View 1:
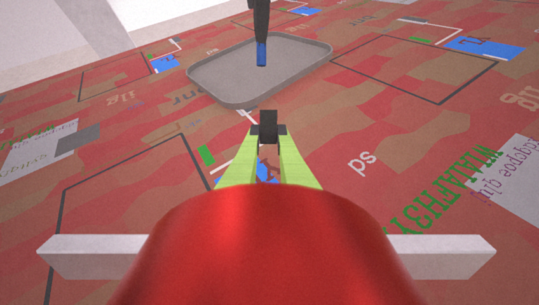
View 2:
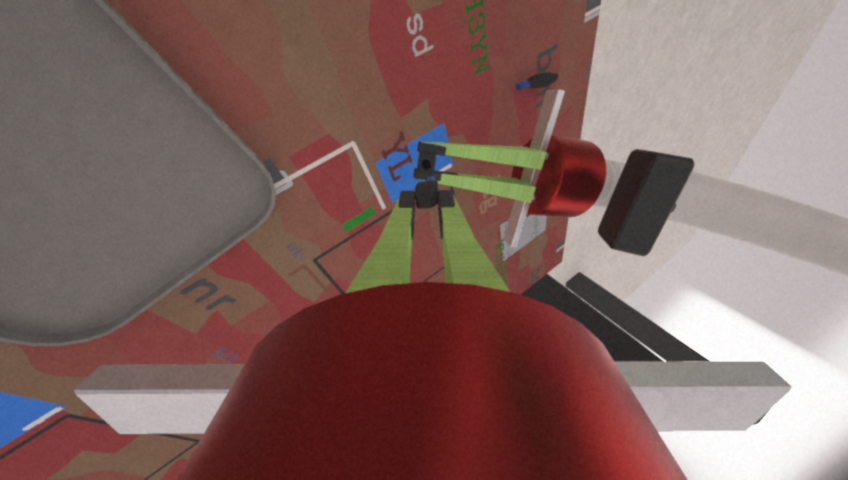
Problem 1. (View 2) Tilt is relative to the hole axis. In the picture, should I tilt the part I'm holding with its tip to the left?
Yes
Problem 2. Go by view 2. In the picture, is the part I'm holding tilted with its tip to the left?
No
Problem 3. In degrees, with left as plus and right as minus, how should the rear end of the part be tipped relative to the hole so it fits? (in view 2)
-3°
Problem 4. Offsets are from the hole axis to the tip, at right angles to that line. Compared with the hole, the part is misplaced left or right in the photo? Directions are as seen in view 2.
Right
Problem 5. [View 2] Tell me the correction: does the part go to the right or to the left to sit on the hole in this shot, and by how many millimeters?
To the left, 3 millimeters
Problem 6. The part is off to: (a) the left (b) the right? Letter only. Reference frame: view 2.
b
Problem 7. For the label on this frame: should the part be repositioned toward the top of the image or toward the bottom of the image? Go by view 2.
Top
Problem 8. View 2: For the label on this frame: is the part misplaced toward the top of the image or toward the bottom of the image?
Bottom
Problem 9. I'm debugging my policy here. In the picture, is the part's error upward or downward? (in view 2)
Downward
